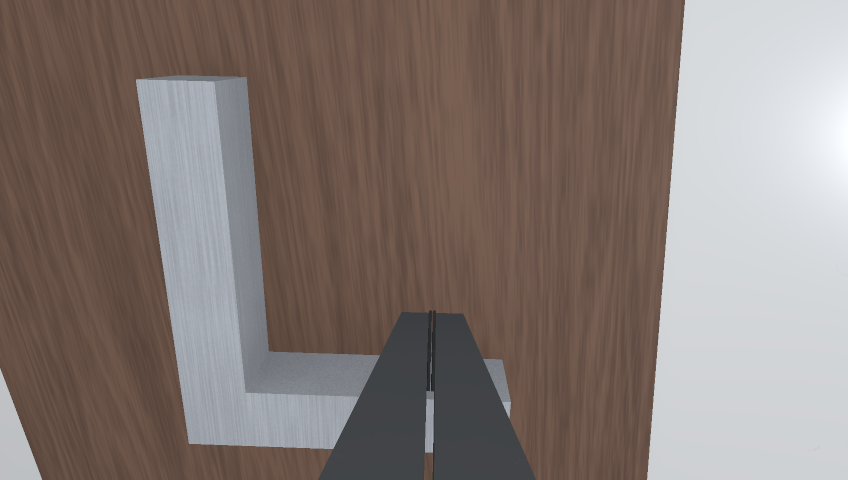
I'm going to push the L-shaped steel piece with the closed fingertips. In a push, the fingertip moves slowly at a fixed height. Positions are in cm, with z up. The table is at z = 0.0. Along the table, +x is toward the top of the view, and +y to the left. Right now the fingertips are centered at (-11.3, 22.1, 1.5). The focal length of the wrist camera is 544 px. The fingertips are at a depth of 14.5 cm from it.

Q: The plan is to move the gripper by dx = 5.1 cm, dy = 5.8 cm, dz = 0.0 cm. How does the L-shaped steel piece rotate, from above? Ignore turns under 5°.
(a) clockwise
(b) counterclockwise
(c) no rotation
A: b

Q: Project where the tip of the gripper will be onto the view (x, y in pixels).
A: (188, 135)

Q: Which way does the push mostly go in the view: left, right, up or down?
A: left
